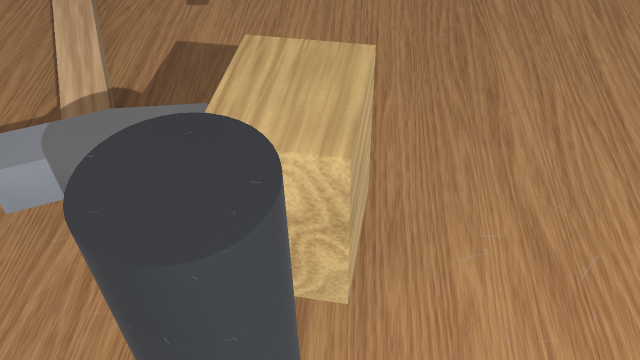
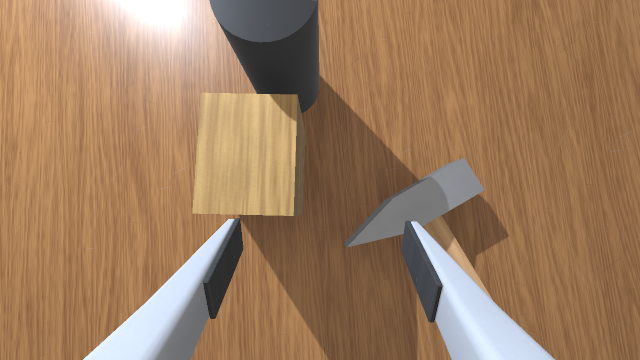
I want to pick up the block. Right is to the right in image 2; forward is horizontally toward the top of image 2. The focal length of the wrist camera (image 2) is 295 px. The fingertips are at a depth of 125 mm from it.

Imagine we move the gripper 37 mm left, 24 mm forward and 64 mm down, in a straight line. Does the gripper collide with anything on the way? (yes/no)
yes

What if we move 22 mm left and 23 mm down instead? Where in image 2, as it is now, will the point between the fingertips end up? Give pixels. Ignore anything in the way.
(278, 231)
